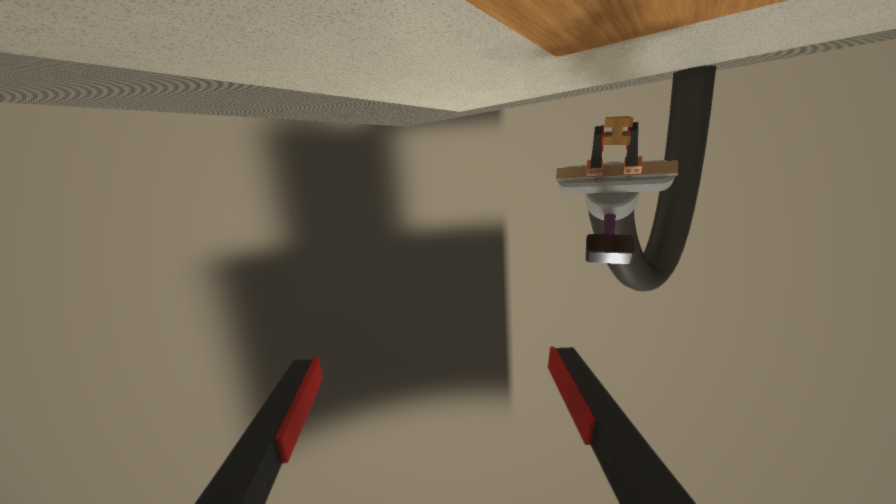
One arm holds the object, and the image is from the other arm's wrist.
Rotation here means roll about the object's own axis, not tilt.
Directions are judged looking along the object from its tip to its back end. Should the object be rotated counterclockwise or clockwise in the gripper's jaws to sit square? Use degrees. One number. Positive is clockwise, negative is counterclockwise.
-4
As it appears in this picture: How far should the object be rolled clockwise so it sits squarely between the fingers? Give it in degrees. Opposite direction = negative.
-4
